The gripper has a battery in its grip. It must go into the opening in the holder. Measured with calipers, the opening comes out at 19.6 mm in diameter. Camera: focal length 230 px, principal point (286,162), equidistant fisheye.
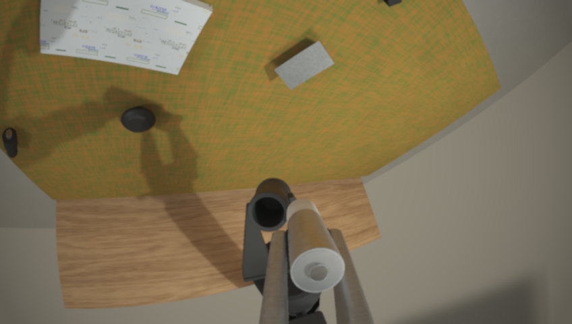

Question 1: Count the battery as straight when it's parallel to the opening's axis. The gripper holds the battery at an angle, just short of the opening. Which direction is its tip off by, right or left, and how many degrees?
Left, 2 degrees
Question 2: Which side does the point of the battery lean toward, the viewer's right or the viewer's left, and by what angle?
The viewer's left, 2°
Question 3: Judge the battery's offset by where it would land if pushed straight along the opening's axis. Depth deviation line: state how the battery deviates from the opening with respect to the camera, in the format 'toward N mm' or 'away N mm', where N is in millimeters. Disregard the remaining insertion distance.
toward 1.8 mm
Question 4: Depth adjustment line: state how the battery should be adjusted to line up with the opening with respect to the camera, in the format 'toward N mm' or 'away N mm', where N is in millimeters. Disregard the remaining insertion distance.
away 1.8 mm
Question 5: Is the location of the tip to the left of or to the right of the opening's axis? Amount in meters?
0.0202 m right
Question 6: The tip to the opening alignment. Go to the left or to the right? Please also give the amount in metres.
0.0202 m left
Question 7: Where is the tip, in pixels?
(301,213)
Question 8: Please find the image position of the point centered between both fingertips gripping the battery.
(307,232)
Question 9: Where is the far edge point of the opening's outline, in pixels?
(266,227)
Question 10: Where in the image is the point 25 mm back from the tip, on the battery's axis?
(306,228)
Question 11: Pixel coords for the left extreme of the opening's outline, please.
(251,211)
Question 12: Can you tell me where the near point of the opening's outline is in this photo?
(269,197)
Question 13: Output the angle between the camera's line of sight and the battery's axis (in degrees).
18
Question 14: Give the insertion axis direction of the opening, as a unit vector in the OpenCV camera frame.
[0.02, -0.09, 1.00]
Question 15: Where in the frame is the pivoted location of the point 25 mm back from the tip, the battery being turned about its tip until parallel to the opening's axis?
(304,228)
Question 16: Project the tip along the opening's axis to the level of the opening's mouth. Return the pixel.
(301,212)
